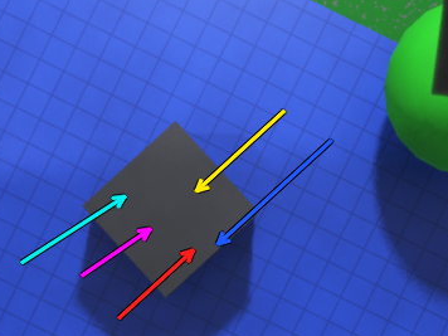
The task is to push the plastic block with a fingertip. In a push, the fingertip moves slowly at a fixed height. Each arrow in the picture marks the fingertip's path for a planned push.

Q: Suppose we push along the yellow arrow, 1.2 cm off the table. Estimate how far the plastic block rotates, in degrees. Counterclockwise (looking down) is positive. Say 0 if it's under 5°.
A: 0
